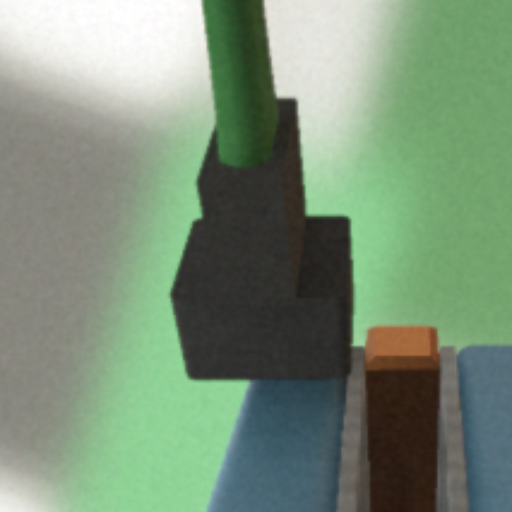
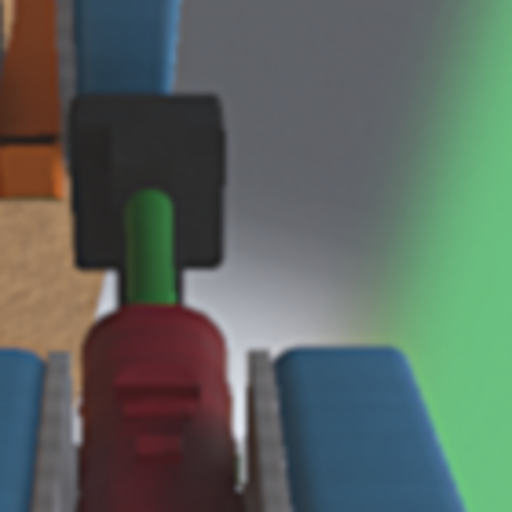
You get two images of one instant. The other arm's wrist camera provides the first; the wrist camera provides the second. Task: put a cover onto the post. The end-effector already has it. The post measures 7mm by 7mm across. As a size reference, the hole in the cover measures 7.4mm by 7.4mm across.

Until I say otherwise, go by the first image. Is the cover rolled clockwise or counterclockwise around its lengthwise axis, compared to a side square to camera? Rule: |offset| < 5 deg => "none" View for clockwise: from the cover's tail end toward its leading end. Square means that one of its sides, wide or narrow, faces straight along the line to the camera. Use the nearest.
clockwise
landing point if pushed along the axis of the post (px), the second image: (146, 158)
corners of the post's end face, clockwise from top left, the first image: (375, 326), (428, 325), (430, 355), (374, 356)
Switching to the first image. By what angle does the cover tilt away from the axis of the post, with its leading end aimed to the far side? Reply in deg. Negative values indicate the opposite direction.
1
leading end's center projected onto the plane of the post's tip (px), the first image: (276, 349)
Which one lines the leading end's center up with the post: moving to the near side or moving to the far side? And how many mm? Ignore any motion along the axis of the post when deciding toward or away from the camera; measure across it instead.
0.5 mm to the far side
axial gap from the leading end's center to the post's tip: 1.4 mm
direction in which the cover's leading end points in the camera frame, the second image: [-0.03, -0.61, 0.79]
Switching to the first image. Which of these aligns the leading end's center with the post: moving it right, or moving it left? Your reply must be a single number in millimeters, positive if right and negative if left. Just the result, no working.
11.9
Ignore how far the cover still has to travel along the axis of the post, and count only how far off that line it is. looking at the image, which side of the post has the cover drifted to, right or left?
left
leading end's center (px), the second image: (146, 164)
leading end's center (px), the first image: (275, 335)
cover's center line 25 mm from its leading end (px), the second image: (150, 286)
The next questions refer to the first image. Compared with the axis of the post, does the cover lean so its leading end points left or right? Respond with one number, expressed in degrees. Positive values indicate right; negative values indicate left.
1
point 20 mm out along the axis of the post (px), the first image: (401, 128)
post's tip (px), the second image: (27, 172)
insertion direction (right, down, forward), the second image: [-0.02, -0.62, 0.78]
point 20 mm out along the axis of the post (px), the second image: (13, 269)
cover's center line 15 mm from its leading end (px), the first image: (256, 179)
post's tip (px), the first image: (402, 340)
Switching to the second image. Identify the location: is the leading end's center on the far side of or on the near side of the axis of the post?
near side
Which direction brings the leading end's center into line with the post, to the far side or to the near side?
far side
